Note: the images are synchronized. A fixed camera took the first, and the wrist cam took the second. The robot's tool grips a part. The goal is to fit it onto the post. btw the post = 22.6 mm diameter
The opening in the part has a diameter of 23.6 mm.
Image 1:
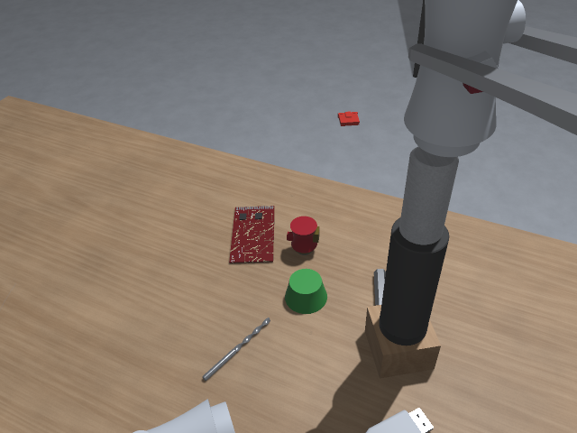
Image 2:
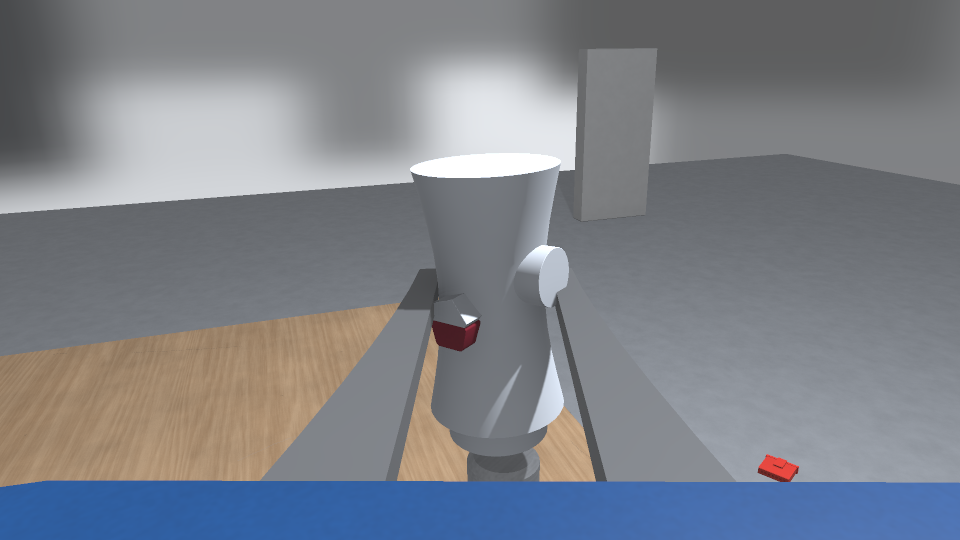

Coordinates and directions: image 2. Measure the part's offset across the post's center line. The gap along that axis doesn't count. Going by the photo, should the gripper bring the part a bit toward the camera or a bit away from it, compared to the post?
A bit away from the camera, 4.8 mm.
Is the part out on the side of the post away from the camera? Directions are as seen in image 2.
No
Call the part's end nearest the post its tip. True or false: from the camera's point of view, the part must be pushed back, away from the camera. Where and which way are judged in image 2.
True
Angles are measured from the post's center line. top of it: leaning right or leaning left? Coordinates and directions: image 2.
left
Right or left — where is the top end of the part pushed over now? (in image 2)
It is pushed over to the left.
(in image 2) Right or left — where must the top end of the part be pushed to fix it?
It must be pushed to the right.
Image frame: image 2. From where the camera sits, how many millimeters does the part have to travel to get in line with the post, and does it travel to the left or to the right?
1.4 mm, to the right
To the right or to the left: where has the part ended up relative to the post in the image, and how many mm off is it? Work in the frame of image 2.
To the left, 1.4 mm
